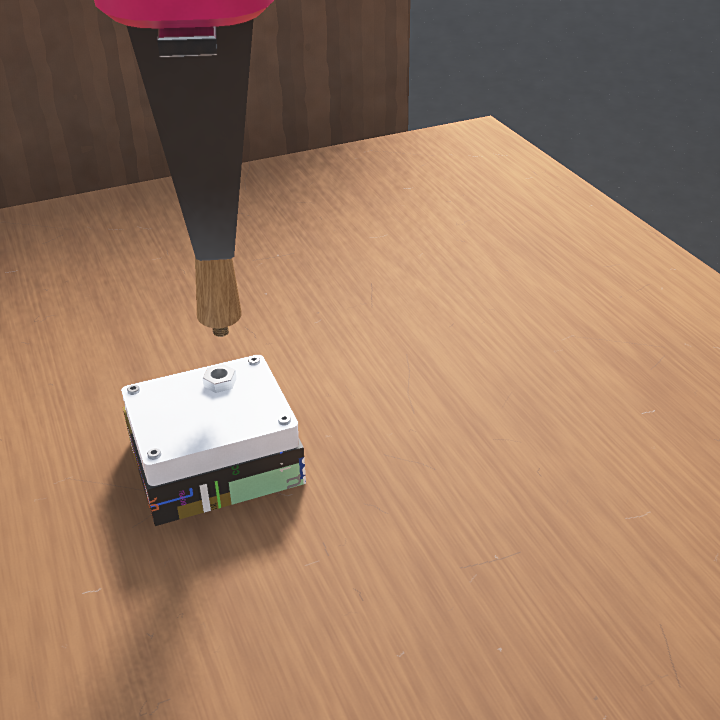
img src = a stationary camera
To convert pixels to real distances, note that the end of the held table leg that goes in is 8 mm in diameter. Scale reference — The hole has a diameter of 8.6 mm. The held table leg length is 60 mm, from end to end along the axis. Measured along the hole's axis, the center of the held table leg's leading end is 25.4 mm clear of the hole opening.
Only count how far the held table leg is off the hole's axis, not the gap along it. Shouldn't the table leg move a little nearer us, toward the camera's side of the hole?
No

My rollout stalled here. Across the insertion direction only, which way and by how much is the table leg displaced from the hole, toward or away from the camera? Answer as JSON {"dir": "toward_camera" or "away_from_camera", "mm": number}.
{"dir": "toward_camera", "mm": 1.6}

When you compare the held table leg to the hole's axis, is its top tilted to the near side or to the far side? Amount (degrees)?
5.0° to the near side
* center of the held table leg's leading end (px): (221, 332)
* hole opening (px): (219, 373)
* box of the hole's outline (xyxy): [210, 368, 227, 378]
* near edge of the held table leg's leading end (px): (221, 337)
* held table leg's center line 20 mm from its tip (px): (217, 298)
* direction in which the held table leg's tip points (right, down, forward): [-0.02, 0.75, 0.66]
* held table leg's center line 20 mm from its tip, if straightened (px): (216, 296)
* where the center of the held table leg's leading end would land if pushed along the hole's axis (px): (226, 374)
